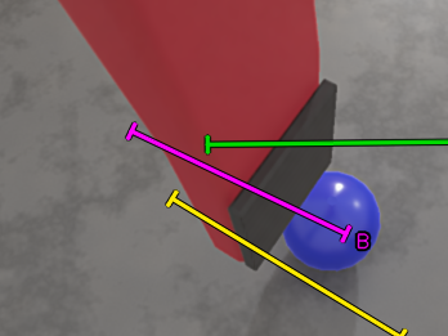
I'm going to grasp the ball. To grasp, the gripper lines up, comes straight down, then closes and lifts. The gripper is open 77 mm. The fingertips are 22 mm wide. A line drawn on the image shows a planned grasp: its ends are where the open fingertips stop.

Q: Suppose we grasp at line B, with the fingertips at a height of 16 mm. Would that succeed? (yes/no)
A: no
